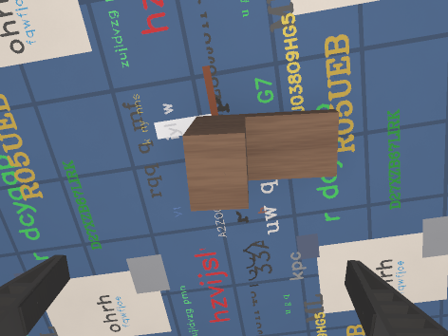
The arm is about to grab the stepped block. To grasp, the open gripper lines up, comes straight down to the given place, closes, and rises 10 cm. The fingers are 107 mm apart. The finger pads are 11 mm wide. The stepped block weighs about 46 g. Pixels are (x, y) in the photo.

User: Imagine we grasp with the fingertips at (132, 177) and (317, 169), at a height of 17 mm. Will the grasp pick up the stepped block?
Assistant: Yes
